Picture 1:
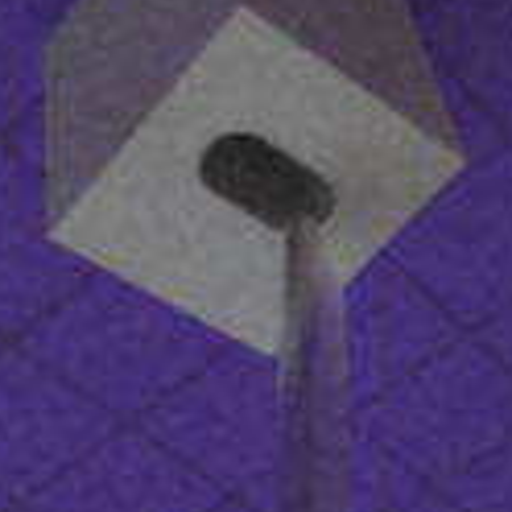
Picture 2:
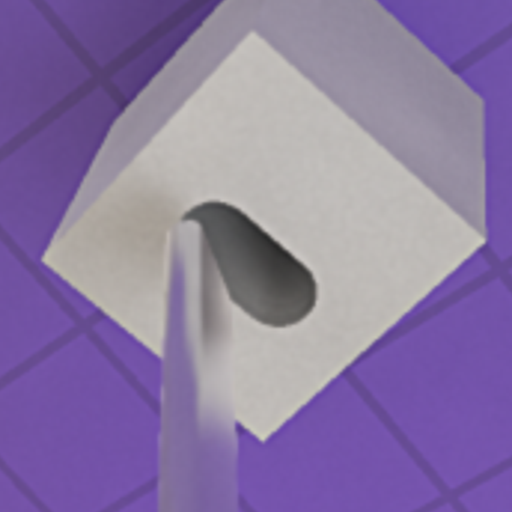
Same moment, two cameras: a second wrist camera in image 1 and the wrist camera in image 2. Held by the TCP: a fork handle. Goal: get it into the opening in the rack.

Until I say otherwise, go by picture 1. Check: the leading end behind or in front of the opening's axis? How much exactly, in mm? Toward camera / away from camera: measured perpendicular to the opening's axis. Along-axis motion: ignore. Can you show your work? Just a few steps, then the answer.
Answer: Picture 1: leading end at (313, 244), opening at (268, 185)
Picture 2: leading end at (199, 250), opening at (246, 265)
Let g be the gap along the axis, d the offset away from picture 1's camera, and s the offset to the right in picture 1
s ≈ 3.2 mm
In picture 1 it looks 6.9 mm out along the axis: 0.58 g + 0.82 d - 0.01 s = 6.9
In picture 2 it looks -0.2 mm out along the axis: 0.45 g - 0.83 d + 0.34 s = -0.2
Solving: g = 5.5 mm, d = 4.5 mm
=> 4.5 mm behind

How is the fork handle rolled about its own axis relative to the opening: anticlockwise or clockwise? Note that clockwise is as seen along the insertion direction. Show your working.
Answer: Across its leading end, its midline runs from (304, 247) to (323, 241)
Matched to the opening, that would run from (307, 251) to (320, 237)
So it's rolled about 31° clockwise
=> Clockwise

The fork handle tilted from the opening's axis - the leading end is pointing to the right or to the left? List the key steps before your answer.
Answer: Leading end at (313, 244)
30 mm back along its center line: (313, 421)
If it were straight, that would be at (362, 448)
The difference has a component of 41.3 px to the left
At about 11.4 px/mm, that's 41.3 / 11.4 = 3.6 mm
Its back end leans asin(3.6 / 30) = 7° that way, so its leading end points to the right
=> Right

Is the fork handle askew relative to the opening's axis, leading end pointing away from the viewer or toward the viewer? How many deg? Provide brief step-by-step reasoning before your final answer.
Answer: If it were straight, the fork handle would be seen about 38° from end-on
It's seen about 31° from end-on
Its back end leans 38 - 31 = 7° toward the viewer, so its leading end points away from the viewer
=> 7 degrees away
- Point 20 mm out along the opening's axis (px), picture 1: (294, 307)
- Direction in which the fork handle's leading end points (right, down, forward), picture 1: [0.00, -0.61, 0.79]
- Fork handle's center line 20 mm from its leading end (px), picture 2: (199, 374)
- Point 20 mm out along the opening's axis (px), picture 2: (220, 362)
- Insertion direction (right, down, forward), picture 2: [0.14, -0.51, 0.85]
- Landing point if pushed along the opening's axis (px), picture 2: (207, 226)
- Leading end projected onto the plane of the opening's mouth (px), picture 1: (306, 212)
